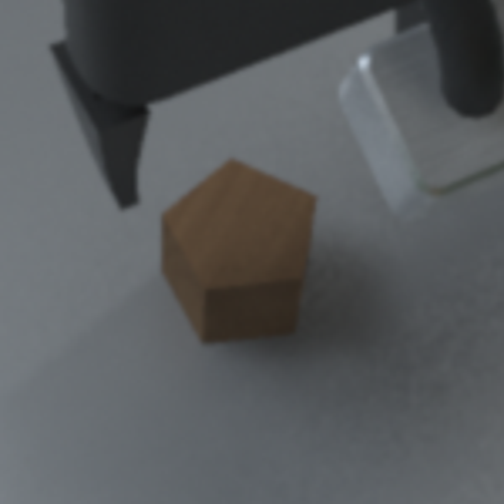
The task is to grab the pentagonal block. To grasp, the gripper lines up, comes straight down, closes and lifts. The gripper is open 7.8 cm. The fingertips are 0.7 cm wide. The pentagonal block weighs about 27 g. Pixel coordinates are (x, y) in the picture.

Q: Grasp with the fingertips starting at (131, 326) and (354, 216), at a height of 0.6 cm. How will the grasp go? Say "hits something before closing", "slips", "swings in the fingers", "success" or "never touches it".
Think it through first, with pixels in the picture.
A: Way in: clear.
The fingers overlap it by 2.7 cm from their tips.
Width at the pads: 4.2 cm
Once gripped, the pads press on it head-on.
Weight: about 27 g
Center of mass: (241, 255), 0.4 cm horizontally from the middle of where it's gripped
The pads can hold that.
Answer: success
